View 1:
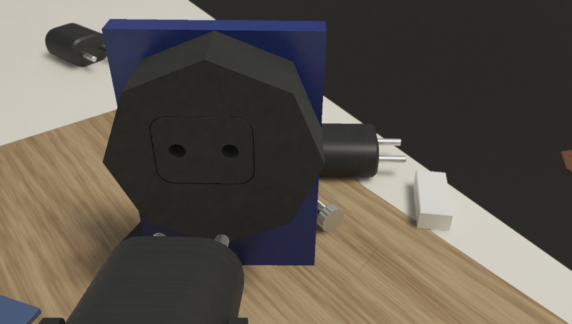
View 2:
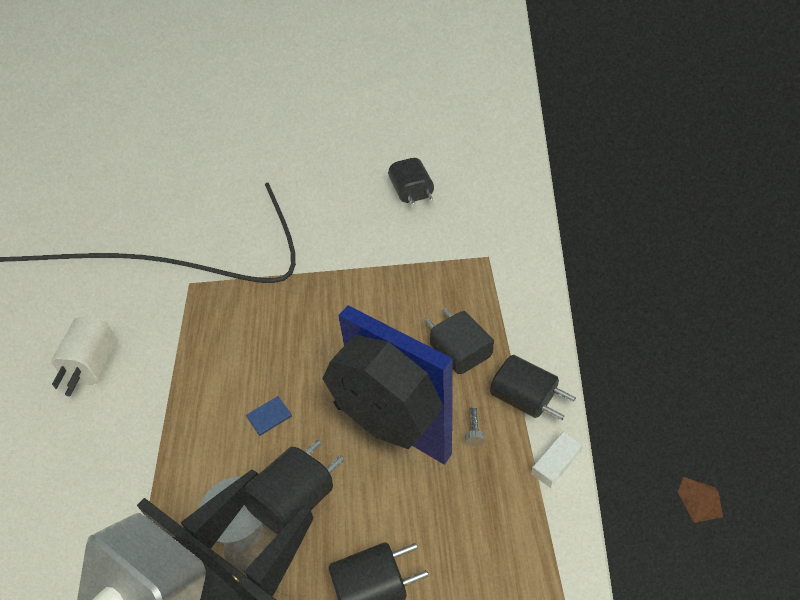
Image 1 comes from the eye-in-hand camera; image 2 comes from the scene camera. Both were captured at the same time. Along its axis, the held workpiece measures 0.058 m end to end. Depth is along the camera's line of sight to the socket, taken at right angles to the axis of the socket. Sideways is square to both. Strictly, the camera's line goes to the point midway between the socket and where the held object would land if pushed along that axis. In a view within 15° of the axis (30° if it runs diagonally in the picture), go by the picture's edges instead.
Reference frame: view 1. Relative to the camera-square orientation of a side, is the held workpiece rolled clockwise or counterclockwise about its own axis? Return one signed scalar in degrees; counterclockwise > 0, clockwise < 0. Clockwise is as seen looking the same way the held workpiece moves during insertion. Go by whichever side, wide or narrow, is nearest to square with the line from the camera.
23
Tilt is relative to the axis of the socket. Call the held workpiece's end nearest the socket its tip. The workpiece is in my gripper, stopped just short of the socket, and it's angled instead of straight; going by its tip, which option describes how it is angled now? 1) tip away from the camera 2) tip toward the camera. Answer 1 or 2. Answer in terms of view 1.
1
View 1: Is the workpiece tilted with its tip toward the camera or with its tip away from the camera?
It's tilted 10° with its tip away from the camera.
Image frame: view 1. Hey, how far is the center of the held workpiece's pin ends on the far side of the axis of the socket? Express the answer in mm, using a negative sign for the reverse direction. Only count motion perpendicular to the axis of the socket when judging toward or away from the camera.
5
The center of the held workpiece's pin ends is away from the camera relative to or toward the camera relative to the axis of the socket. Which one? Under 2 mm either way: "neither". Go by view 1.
Away
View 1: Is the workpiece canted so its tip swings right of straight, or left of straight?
Right
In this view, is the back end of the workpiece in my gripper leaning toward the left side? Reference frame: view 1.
Yes
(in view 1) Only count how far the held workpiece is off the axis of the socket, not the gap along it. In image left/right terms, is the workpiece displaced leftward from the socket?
No
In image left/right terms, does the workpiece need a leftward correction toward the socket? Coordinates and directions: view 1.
Yes
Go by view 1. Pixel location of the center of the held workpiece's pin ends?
[191, 238]
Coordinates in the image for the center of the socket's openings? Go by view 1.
[203, 151]
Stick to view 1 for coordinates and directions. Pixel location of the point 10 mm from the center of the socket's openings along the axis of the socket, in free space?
[199, 168]
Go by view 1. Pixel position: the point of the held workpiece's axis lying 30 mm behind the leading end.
[165, 302]
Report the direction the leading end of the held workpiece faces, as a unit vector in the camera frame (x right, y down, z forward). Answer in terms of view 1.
[0.04, -0.40, 0.92]
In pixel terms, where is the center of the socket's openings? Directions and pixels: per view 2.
[365, 399]
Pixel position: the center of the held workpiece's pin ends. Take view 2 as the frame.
[330, 449]
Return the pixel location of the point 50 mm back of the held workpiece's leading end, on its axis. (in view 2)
[272, 503]
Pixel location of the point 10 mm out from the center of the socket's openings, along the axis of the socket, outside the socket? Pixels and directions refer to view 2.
[356, 410]
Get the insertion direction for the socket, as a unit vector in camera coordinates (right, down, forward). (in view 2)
[0.57, -0.64, 0.52]
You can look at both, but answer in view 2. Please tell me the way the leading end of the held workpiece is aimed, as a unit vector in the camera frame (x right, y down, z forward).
[0.60, -0.48, 0.64]
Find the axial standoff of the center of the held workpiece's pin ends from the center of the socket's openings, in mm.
39 mm
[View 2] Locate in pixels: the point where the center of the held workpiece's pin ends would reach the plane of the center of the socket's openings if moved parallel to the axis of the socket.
[367, 405]
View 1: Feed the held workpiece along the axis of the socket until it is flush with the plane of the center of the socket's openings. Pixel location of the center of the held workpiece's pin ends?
[207, 165]
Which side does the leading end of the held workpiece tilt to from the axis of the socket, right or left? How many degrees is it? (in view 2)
Right, 7 degrees
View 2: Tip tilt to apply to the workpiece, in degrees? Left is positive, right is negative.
+7°
